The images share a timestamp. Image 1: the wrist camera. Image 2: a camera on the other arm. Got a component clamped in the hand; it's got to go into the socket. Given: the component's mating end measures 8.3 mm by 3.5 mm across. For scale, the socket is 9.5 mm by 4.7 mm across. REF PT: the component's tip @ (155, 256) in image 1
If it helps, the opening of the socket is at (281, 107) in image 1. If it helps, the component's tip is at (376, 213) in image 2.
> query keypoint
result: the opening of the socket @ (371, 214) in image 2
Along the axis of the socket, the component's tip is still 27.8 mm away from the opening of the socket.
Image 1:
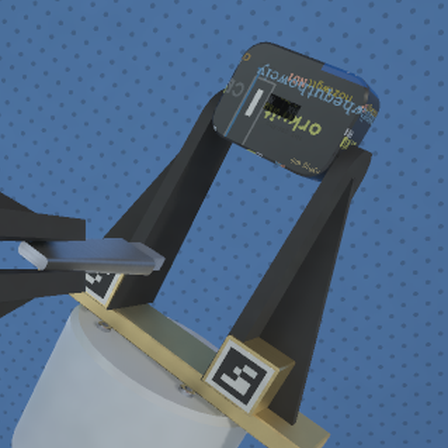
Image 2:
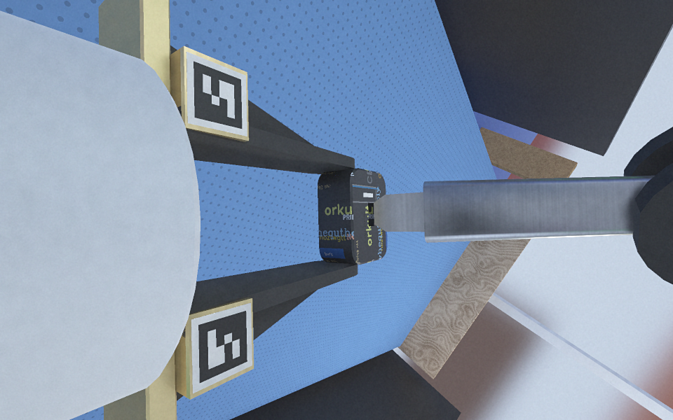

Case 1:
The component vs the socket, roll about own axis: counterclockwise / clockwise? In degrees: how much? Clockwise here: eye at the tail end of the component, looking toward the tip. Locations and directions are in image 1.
0.0°
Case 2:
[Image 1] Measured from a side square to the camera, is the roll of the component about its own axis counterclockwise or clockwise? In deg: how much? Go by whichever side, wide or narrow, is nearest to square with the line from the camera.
Clockwise, 30.4°
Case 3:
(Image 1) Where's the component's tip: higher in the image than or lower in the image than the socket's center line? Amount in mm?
Lower, 46.9 mm
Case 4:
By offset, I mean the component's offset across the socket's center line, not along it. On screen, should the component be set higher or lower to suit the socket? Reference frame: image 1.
higher
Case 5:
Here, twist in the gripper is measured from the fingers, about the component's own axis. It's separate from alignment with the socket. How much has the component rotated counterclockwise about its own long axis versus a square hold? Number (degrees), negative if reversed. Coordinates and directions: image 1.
-30.3
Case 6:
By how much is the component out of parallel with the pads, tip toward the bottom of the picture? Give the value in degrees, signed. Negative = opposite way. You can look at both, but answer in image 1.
0.0
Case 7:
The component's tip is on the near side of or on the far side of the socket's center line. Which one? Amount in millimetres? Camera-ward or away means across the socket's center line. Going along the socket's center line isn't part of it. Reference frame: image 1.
Far side, 11.1 mm
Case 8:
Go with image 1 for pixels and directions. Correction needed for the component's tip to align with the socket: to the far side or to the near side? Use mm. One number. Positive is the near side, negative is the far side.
11.1
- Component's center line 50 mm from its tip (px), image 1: (42, 255)
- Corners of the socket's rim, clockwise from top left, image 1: (271, 93), (301, 106), (292, 121), (262, 108)
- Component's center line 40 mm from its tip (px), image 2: (595, 206)
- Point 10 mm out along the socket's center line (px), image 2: (393, 213)
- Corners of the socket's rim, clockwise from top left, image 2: (367, 202), (373, 202), (374, 225), (368, 226)
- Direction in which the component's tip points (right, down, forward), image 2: [-0.82, 0.03, 0.58]
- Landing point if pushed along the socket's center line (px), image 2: (288, 216)
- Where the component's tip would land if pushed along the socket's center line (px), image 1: (198, 256)
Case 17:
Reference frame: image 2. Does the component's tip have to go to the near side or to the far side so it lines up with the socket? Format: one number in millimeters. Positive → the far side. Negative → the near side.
48.2
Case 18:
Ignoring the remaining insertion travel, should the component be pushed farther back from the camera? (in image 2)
Yes.
